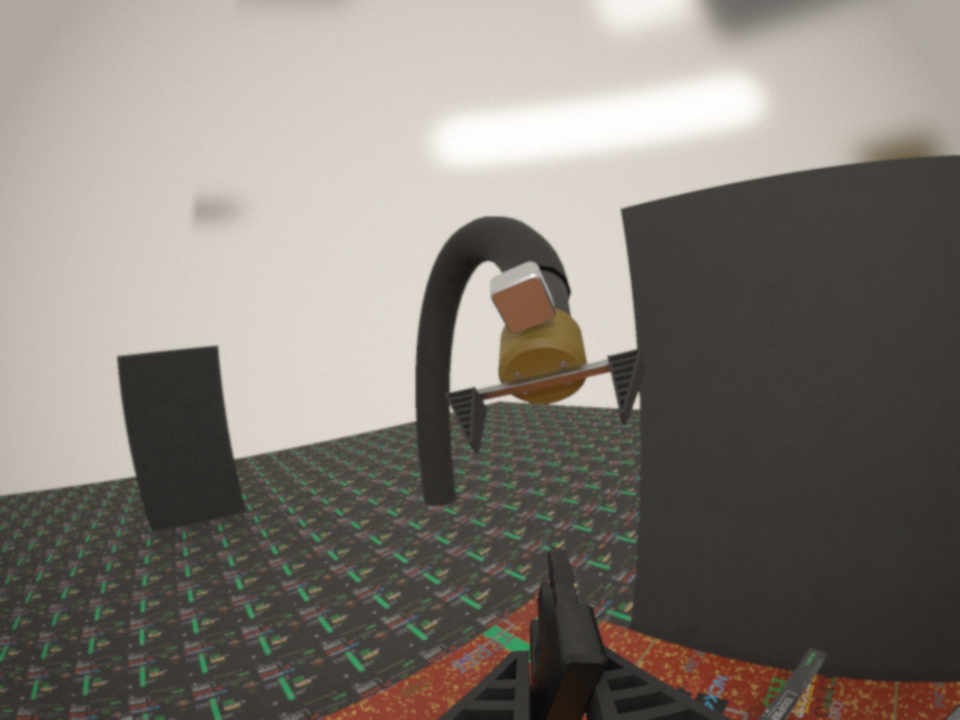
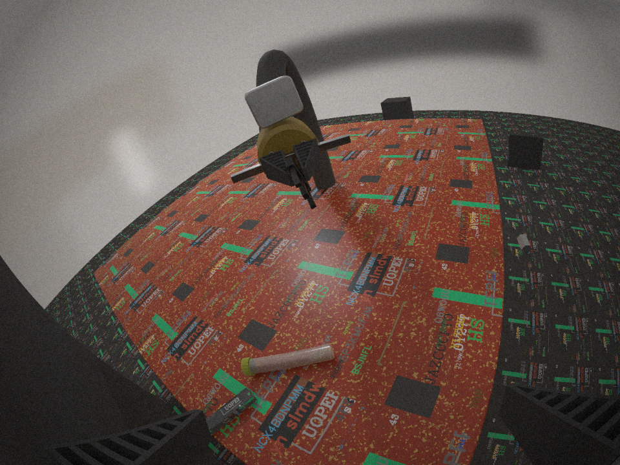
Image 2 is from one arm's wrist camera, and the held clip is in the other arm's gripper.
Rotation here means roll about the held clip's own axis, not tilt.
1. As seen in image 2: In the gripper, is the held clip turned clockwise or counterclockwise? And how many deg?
Counterclockwise, 14°
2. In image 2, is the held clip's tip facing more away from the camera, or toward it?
Toward
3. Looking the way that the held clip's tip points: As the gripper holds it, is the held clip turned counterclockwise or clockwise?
Clockwise
